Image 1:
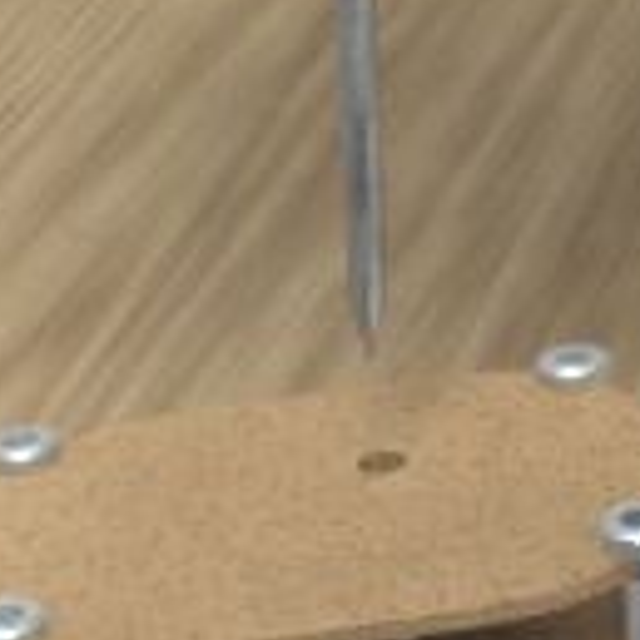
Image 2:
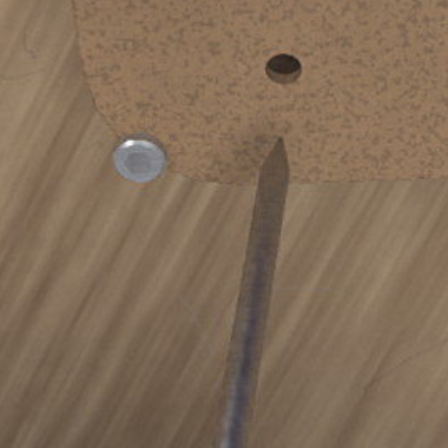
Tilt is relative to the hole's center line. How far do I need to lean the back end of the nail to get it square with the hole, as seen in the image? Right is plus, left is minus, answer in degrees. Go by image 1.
-5°

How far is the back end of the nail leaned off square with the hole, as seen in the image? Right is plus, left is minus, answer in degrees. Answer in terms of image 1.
5°

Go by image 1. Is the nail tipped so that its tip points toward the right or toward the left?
Its tip points toward the left.

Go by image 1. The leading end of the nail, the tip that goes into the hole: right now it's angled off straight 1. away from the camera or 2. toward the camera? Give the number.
2

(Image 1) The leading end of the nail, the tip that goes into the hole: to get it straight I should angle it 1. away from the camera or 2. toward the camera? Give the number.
1

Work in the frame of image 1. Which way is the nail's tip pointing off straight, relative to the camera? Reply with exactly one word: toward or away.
toward

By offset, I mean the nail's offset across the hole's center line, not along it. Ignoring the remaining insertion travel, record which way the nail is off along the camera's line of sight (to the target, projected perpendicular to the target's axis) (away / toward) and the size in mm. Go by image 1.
Away, 4.3 mm

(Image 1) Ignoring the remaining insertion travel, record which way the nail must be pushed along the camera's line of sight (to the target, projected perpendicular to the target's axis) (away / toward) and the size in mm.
Toward, 4.3 mm

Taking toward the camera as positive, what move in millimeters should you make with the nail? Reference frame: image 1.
4.3 mm
